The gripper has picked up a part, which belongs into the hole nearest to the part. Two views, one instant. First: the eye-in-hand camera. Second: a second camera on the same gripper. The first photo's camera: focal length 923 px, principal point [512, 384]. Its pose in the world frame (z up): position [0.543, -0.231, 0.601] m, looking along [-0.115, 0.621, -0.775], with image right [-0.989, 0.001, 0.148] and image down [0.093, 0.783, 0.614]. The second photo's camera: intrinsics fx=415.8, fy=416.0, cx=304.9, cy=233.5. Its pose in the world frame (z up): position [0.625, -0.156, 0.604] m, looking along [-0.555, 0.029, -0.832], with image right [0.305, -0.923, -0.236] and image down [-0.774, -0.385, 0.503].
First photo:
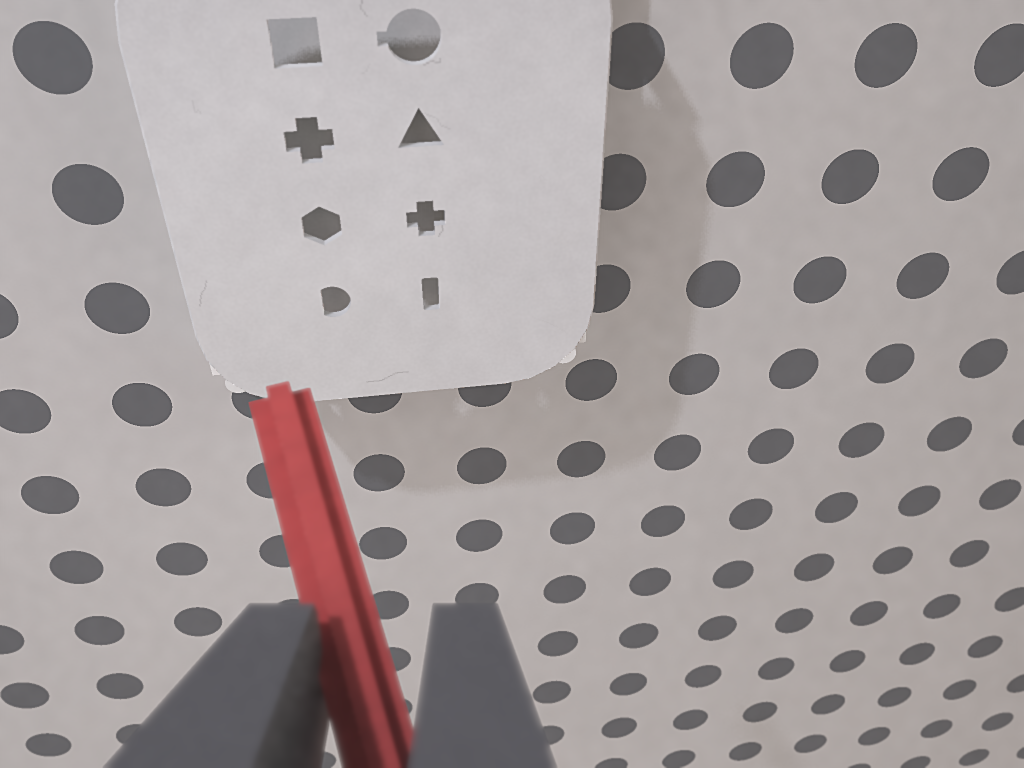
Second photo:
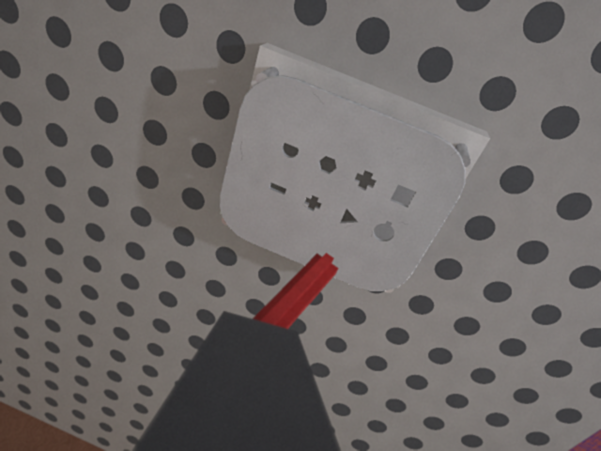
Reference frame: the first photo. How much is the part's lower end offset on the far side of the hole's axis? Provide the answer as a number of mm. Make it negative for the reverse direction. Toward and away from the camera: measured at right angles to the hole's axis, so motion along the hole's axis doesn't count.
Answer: 4.4
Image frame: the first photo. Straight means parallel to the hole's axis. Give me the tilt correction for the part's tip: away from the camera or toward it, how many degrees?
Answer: Away from the camera, 15°
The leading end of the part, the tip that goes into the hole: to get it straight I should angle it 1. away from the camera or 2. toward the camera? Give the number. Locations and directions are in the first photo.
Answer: 1
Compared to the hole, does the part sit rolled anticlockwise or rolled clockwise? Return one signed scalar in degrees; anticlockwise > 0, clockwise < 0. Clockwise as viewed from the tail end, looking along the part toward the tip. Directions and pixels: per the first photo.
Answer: -1
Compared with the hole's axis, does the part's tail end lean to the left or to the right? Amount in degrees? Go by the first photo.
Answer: right, 16°
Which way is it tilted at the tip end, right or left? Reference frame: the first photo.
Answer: left
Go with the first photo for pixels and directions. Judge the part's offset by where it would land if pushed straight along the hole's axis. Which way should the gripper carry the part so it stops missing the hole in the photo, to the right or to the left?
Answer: It should carry it to the right.
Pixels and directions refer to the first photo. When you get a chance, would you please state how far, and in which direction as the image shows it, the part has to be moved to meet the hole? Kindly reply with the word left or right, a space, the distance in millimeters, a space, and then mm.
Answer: right 1.6 mm
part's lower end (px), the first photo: [280, 400]
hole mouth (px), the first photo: [309, 140]
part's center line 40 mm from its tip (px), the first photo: [371, 726]
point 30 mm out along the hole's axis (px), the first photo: [304, 224]
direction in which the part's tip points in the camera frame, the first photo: [-0.35, -0.78, 0.51]
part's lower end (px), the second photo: [326, 263]
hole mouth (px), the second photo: [365, 180]
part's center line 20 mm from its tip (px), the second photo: [283, 309]
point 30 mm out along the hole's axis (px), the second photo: [355, 214]
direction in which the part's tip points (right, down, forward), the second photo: [0.56, -0.52, 0.65]
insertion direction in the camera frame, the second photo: [0.24, -0.50, 0.83]
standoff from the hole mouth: 65.9 mm
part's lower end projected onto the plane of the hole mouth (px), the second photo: [358, 171]
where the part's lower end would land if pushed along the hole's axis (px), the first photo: [298, 163]
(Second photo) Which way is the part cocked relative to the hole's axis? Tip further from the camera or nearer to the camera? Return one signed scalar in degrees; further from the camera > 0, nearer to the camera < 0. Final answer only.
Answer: -11
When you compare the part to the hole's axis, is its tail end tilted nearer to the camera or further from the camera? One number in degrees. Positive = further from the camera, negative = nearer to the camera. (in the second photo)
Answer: 11
